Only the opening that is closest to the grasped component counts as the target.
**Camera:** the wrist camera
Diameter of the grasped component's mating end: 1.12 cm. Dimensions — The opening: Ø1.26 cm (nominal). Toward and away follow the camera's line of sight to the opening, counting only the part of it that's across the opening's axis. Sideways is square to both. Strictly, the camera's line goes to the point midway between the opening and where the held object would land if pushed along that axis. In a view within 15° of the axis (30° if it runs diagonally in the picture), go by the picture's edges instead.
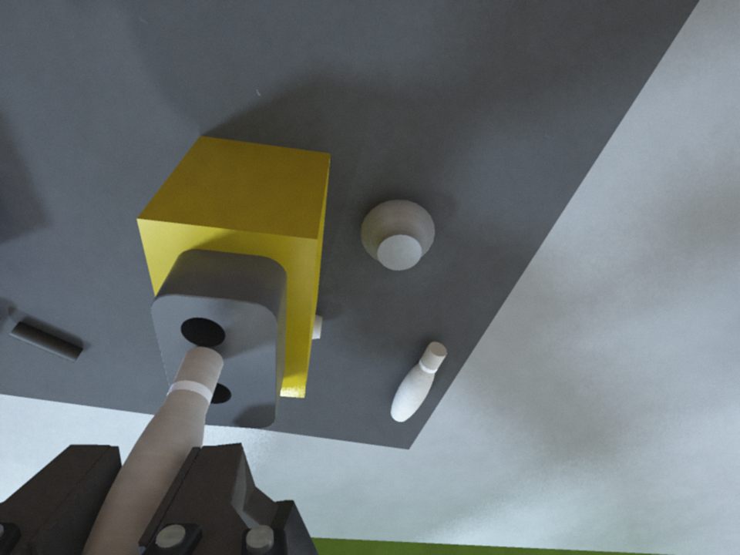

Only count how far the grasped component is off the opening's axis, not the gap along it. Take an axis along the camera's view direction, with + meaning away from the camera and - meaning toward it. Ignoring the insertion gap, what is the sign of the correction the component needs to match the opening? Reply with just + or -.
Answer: -
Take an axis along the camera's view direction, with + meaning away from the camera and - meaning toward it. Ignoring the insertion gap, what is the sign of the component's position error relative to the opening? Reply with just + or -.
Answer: +
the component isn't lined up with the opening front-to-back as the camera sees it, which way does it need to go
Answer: forward, toward the camera
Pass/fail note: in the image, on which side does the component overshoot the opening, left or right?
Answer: Right
